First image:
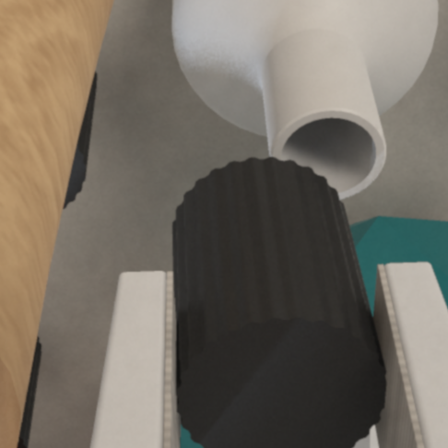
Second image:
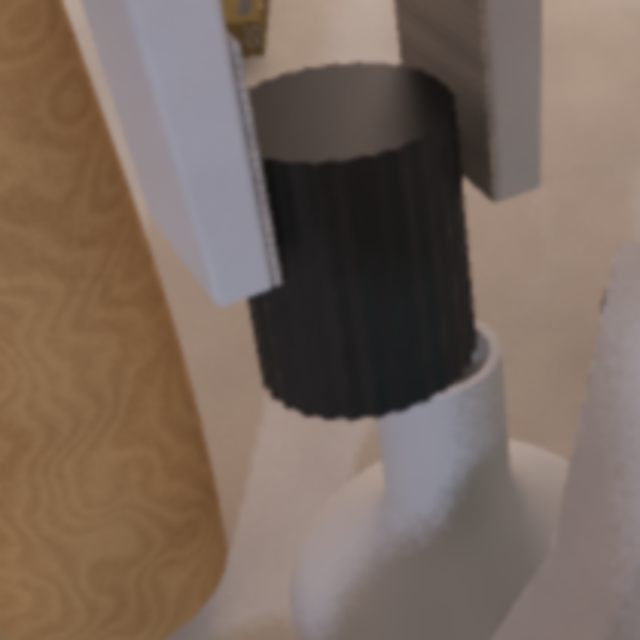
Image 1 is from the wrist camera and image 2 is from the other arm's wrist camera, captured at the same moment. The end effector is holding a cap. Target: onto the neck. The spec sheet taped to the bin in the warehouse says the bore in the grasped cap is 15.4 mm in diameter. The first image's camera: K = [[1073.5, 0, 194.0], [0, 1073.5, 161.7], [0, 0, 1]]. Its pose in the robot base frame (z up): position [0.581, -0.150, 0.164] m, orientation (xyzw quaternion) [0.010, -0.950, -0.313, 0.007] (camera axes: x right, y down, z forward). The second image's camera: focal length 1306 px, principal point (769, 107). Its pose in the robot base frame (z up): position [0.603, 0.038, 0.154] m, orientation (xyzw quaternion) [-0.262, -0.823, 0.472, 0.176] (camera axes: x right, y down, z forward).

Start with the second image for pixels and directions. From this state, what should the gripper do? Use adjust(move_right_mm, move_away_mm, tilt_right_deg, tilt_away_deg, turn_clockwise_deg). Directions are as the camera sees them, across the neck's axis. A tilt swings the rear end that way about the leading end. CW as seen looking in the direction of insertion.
adjust(6.5, 7.8, 0, -4, 0)
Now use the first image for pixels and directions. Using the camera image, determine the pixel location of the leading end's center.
(259, 230)
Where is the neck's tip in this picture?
(328, 157)
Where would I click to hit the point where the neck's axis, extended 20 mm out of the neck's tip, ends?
(348, 266)
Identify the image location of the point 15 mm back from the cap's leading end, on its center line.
(270, 312)
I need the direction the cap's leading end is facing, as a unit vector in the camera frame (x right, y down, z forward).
[-0.03, -0.55, 0.84]
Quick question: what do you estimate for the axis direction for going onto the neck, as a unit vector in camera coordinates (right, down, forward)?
[-0.01, -0.59, 0.80]
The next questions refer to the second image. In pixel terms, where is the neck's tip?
(435, 354)
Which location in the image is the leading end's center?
(371, 353)
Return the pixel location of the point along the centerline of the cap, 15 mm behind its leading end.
(354, 226)
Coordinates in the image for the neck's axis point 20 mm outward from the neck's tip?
(419, 204)
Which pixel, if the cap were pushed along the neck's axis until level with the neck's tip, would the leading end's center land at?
(379, 412)
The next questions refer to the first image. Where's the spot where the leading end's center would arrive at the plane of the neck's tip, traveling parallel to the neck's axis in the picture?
(256, 189)
